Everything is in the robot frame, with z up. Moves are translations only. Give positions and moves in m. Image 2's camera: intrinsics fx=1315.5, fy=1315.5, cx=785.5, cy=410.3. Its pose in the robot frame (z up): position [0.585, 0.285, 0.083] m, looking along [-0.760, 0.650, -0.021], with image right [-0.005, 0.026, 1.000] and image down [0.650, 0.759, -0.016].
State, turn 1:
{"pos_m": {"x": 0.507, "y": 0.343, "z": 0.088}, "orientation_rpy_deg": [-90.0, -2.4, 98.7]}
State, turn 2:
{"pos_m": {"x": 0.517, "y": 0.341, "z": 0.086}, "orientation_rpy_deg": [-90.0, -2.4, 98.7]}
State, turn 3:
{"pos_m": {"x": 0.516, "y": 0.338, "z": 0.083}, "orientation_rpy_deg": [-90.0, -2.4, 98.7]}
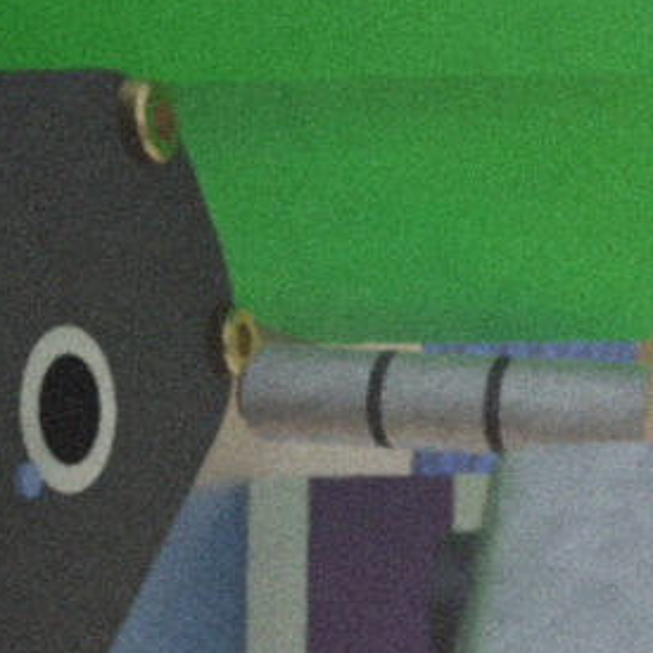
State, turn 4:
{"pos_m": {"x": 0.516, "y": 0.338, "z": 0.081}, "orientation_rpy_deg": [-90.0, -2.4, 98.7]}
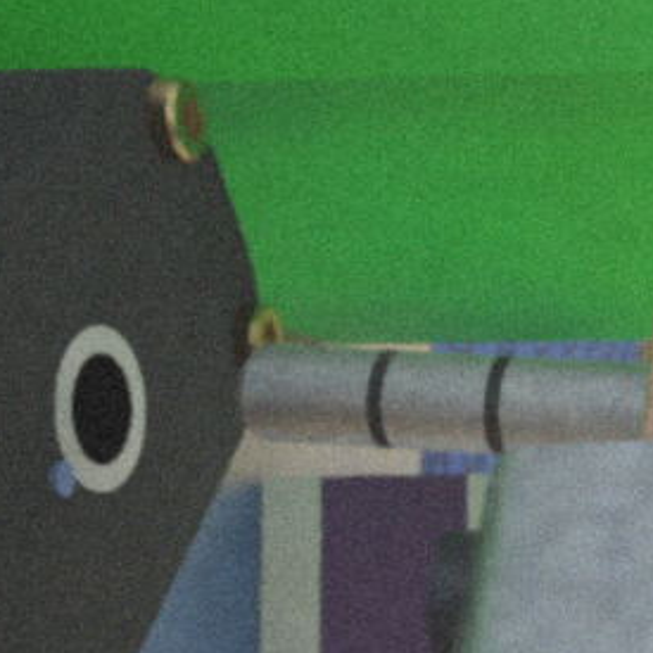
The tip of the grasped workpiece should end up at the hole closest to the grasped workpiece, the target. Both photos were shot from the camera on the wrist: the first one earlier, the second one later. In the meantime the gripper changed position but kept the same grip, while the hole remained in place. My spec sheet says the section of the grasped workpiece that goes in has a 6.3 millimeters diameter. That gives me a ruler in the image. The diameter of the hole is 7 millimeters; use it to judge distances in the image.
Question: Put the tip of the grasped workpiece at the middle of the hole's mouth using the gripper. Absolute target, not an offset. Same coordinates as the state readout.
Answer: {"x": 0.520, "y": 0.336, "z": 0.074}

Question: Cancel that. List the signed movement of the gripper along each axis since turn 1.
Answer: {"x": 0.009, "y": -0.005, "z": -0.007}

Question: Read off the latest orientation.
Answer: [-90.0, -2.4, 98.7]

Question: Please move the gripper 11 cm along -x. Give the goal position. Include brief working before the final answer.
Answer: Now at {"x": 0.516, "y": 0.338, "z": 0.081}
Move by {"x": -0.110, "y": 0.000, "z": 0.000}
x: 0.516 - 0.110 = 0.406
y: 0.338 + 0.000 = 0.338
z: 0.081 + 0.000 = 0.081
So: {"x": 0.406, "y": 0.338, "z": 0.081}
